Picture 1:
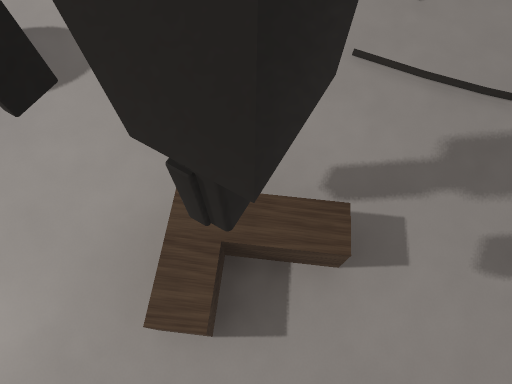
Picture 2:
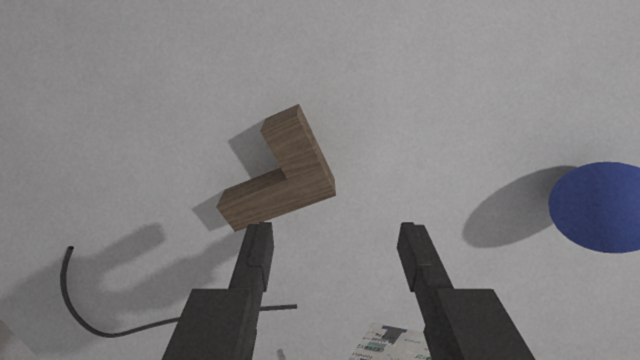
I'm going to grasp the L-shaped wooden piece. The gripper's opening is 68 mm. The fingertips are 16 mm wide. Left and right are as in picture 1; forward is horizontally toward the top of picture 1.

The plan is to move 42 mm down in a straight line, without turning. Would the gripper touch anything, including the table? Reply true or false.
false
